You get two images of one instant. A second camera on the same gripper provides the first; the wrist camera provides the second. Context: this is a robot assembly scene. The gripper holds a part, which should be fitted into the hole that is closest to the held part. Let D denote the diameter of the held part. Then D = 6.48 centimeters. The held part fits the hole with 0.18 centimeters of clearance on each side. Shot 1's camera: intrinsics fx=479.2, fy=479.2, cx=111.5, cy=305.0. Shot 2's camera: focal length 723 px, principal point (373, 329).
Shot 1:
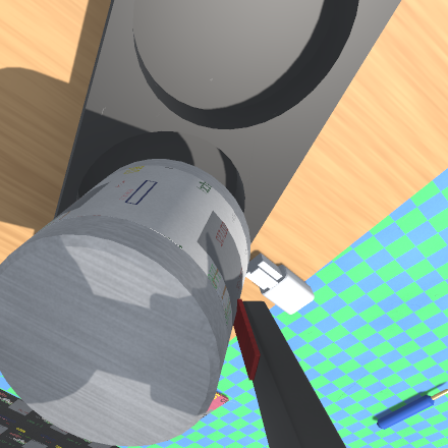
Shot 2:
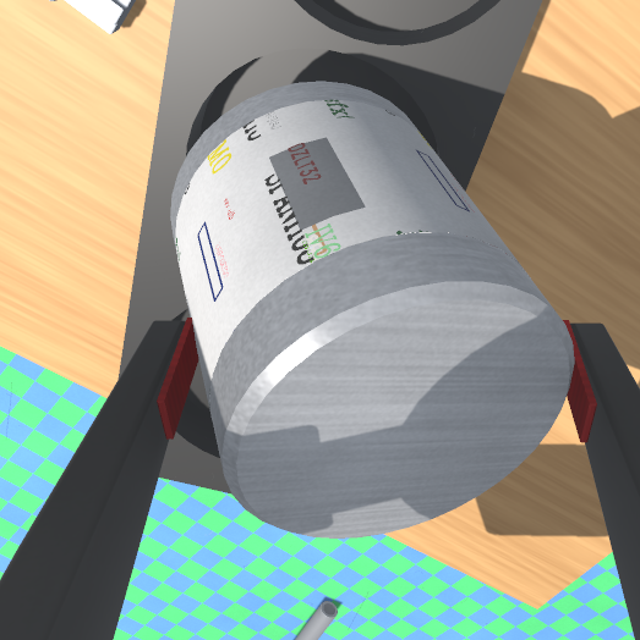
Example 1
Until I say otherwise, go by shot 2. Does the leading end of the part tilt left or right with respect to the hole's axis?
left

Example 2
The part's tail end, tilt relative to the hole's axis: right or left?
right

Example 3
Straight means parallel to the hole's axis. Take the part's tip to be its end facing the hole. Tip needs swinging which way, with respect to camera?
Away from the camera.

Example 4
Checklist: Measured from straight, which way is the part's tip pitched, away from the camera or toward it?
The tip is pitched 5.9° toward the camera.

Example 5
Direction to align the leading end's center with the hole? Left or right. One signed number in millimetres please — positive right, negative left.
0.5

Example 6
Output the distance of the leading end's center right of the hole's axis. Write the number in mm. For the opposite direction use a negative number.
-0.5

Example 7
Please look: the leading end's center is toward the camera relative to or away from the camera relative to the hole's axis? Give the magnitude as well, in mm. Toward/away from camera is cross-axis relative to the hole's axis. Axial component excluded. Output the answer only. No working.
toward, 1.2 mm
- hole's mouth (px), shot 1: (159, 213)
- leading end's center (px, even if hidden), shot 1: (162, 244)
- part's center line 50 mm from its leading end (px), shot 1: (120, 309)
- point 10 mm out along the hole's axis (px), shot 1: (161, 227)
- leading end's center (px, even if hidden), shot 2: (306, 206)
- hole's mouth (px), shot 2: (313, 182)
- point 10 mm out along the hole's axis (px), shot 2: (310, 196)
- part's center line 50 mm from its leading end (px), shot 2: (368, 342)
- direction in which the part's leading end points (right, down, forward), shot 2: [-0.31, -0.66, 0.69]
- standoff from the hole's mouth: 19.6 mm
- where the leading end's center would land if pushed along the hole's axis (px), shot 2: (312, 177)
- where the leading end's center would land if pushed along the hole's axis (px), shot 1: (159, 216)

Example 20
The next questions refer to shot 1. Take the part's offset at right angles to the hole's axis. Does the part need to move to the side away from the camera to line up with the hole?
No

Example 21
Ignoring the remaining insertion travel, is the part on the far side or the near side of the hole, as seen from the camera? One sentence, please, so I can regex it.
It is on the far side.
